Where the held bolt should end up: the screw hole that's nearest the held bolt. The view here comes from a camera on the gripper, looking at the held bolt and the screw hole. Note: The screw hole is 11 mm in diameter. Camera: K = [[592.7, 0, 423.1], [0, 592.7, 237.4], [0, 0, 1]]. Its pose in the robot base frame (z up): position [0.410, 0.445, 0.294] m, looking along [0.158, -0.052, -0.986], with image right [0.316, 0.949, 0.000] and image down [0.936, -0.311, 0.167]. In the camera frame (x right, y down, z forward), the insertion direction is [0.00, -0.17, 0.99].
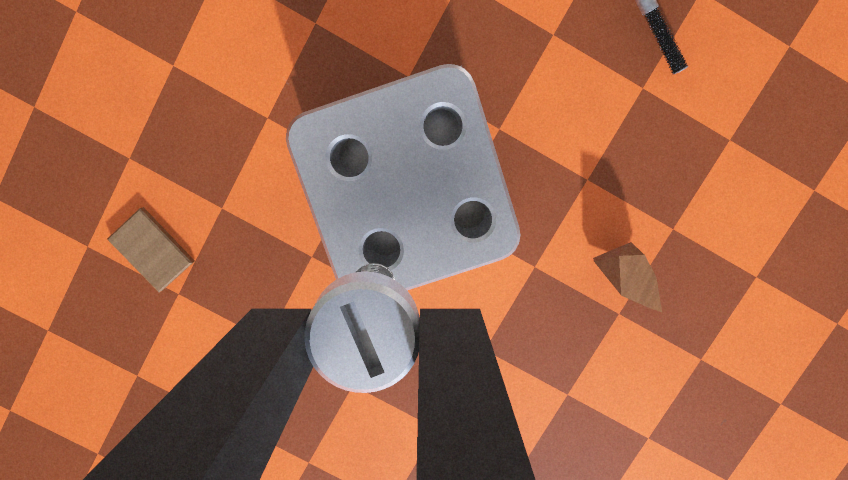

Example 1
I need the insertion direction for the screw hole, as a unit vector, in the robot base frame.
[0.00, 0.00, -1.00]
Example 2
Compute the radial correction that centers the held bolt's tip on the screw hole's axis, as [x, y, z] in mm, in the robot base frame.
[-0.4, -1.1, 0.0]
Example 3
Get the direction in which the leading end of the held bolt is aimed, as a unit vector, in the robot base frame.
[-0.01, -0.03, -1.00]
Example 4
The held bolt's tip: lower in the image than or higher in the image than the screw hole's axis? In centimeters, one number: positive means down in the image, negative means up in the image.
0.01
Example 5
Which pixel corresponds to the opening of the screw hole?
[381, 250]
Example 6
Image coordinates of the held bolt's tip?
[373, 284]
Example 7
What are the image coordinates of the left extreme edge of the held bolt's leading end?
[352, 284]
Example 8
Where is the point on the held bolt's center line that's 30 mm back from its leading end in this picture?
[365, 326]
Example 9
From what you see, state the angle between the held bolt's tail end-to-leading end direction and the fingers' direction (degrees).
2°
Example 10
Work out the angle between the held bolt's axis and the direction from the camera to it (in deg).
14°
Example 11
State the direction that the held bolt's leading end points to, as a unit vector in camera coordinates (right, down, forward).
[-0.03, -0.17, 0.99]
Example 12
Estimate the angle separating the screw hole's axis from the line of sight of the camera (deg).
12°
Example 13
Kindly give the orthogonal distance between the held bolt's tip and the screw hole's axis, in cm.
0.12 cm
